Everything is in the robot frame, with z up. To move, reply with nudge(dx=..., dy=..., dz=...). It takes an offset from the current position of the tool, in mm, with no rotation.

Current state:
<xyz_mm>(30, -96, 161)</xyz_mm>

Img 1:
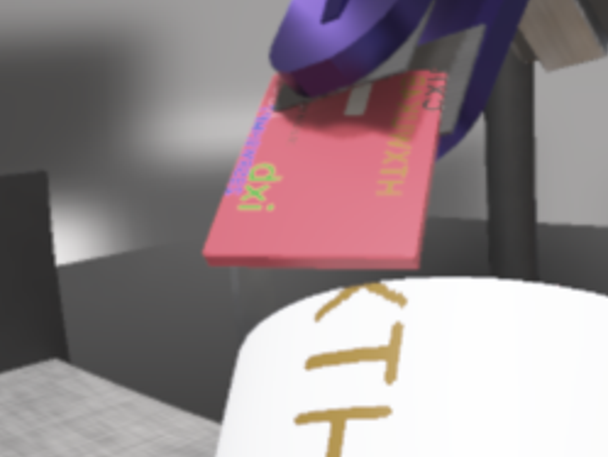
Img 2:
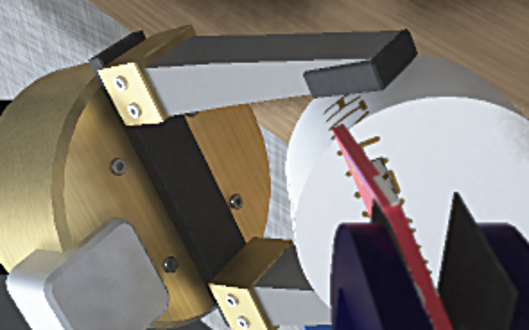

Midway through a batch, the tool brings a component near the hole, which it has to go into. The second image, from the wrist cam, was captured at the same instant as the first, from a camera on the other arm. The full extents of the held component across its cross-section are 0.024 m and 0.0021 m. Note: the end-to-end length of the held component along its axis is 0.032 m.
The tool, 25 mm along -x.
nudge(dx=-25, dy=0, dz=0)
